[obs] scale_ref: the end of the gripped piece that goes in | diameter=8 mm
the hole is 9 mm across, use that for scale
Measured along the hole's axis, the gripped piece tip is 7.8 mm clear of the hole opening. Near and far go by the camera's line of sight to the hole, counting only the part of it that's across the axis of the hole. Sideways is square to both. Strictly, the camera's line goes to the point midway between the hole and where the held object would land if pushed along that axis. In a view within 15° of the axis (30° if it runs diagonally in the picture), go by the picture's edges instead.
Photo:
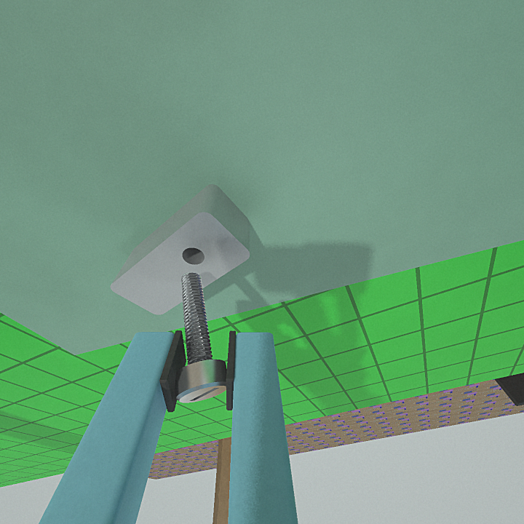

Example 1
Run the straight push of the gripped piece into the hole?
Not yet. Tilt the gripped piece's rear end 16° left and 5° towards the camera, pivoting on its tip. Move the gripped piece 1 mm left and 5 mm towards the camera. Then push it straight in.
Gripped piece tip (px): [190, 277]
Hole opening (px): [193, 256]
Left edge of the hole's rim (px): [182, 253]
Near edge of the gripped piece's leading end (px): [192, 271]
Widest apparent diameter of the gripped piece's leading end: 20 px
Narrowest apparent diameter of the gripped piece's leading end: 12 px
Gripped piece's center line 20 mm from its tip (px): [196, 322]
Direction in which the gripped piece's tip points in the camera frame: [-0.28, -0.74, 0.61]
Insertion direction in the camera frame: [-0.05, -0.64, 0.77]
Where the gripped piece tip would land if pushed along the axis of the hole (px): [194, 265]
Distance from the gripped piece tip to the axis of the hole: 5 mm
